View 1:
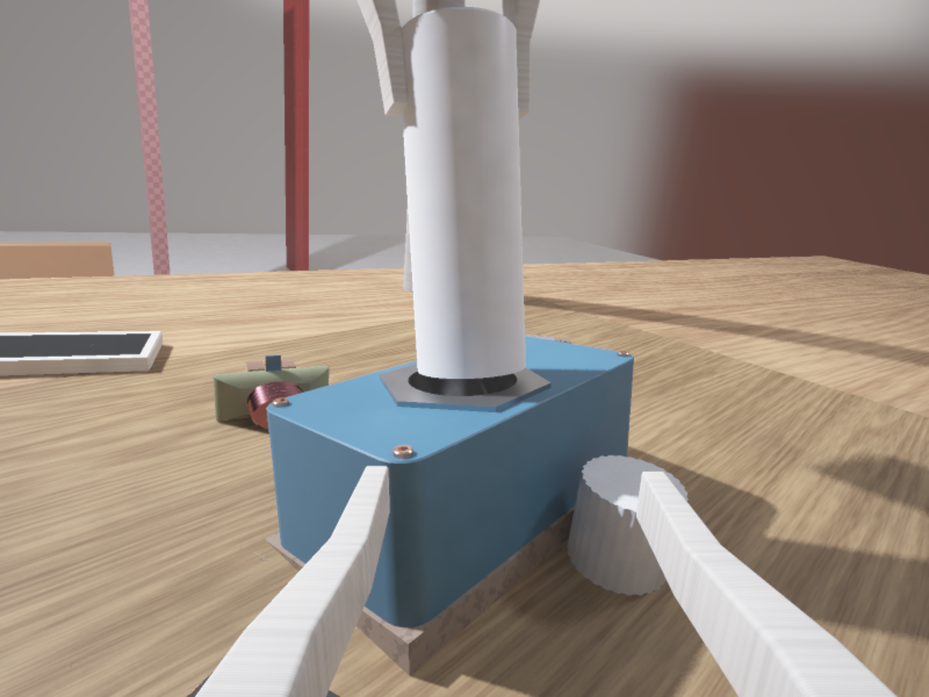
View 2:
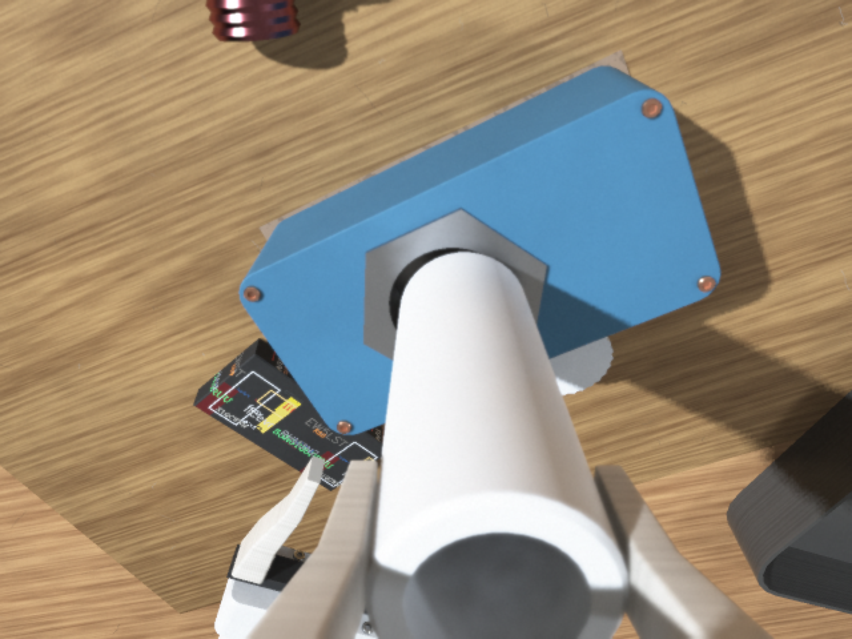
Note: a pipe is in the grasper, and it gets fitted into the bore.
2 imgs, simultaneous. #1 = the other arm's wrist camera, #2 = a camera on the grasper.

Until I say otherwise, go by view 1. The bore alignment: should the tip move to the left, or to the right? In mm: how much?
left, 3.3 mm
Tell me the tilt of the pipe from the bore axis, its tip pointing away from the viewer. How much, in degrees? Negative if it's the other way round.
-5.3
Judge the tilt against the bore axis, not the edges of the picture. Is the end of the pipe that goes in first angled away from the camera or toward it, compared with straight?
toward
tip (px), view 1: (471, 367)
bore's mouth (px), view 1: (462, 378)
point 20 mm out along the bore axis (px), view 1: (462, 323)
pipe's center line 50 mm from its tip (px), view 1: (465, 223)
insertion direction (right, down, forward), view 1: [0.01, 0.97, 0.24]
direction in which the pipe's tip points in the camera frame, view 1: [0.05, 0.99, 0.15]
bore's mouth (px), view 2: (451, 306)
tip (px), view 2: (463, 313)
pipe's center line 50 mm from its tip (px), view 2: (472, 396)
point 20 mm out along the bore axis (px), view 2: (453, 339)
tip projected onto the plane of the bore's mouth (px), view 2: (463, 307)
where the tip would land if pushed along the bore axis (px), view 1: (471, 377)
